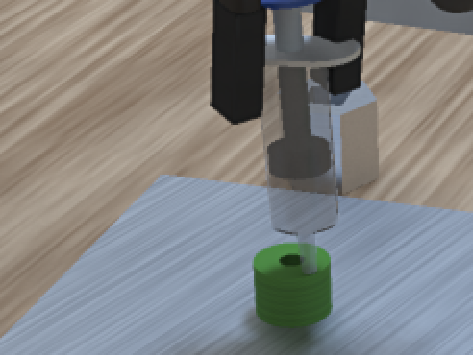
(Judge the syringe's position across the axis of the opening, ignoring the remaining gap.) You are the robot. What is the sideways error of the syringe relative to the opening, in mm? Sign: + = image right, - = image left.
+5 mm

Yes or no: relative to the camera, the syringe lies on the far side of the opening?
No

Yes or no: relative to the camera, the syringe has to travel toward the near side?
No

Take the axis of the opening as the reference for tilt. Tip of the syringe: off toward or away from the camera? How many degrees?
Toward, 4°

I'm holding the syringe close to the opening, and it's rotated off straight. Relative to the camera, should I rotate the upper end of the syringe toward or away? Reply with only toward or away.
toward

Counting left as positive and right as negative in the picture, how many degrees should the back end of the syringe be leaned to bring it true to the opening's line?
-2°
